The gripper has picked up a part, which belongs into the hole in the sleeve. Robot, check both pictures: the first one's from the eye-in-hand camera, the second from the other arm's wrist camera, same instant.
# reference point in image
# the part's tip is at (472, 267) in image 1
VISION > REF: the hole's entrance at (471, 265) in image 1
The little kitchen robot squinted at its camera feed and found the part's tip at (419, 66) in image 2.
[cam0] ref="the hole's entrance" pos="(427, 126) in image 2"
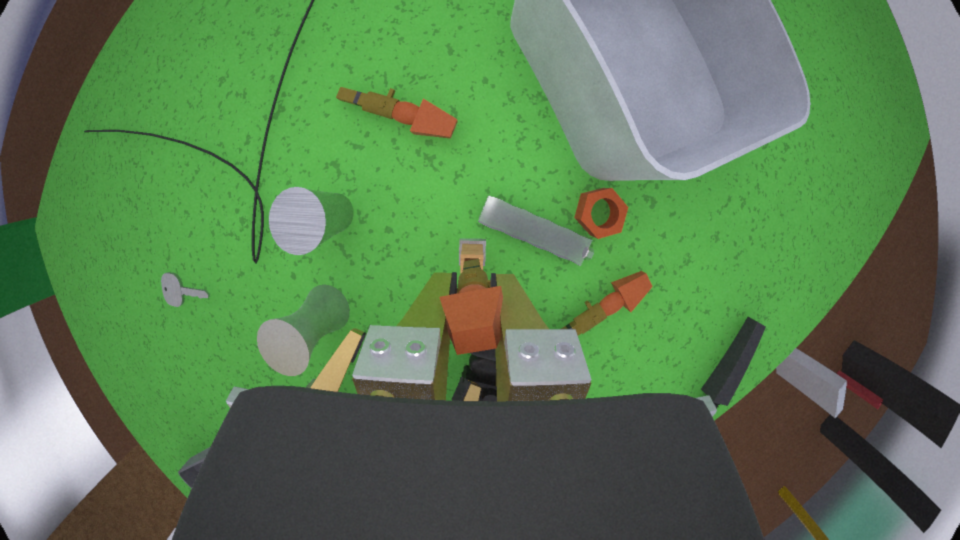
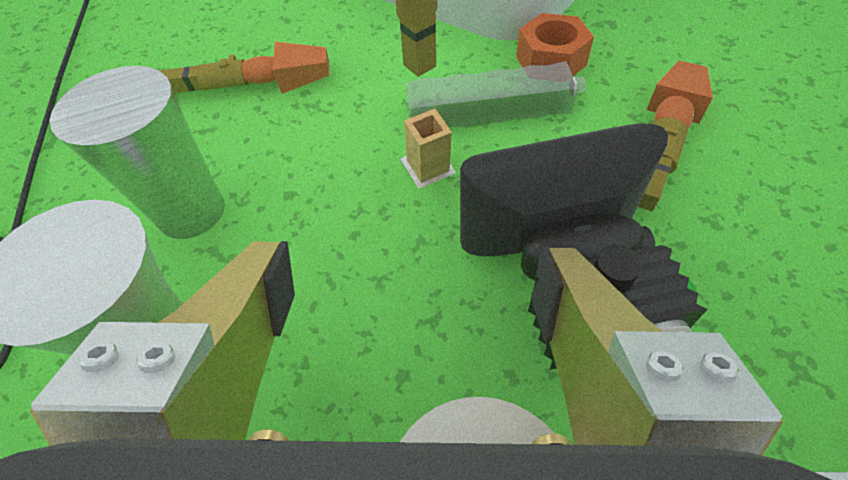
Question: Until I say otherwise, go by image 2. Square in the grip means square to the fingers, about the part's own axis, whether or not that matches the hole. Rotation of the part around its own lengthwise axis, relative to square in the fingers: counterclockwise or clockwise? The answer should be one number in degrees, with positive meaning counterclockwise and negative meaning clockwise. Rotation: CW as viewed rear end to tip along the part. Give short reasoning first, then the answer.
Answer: Across its tip, its midline runs from (410, 71) to (429, 61)
Square in the fingers, that would run from (408, 70) to (430, 62)
So it's rolled about 12° counterclockwise
So: 12
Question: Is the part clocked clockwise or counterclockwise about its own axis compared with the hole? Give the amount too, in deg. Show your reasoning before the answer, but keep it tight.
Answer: Across its tip, its midline runs from (410, 71) to (429, 61)
Matched to the hole, that would run from (408, 70) to (430, 62)
So it's rolled about 12° counterclockwise
So: 12° counterclockwise
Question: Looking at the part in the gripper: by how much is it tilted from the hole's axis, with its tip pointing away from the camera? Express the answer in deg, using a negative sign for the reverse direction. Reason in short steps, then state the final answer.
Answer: If it were straight, the part would be seen about 48° from end-on
It's seen about 52° from end-on
Its rear end leans 52 - 48 = 4° away from the camera, so its tip points towards the camera
So: -4
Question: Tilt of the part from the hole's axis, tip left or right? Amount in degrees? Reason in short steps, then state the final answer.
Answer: Tip at (419, 66)
10 mm back along its center line: (418, 36)
If it were straight, that would be at (419, 38)
The difference has a component of 0.7 px left
At about 3.59 px/mm, that's 0.7 / 3.59 = 0.2 mm
Its rear end leans asin(0.2 / 10) = 1° that way, so its tip points right
So: 1° right
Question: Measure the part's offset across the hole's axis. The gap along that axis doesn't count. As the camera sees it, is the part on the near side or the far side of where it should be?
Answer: the far side
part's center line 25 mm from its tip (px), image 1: (473, 284)
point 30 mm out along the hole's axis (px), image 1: (470, 288)
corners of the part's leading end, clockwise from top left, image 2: (402, 65), (421, 55), (437, 67), (417, 77)
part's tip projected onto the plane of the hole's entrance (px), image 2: (420, 113)
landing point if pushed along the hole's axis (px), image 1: (473, 254)
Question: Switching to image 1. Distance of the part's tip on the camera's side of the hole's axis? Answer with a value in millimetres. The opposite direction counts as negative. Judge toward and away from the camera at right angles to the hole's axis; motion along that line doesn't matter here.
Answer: 5.8
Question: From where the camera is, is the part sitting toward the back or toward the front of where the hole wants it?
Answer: front
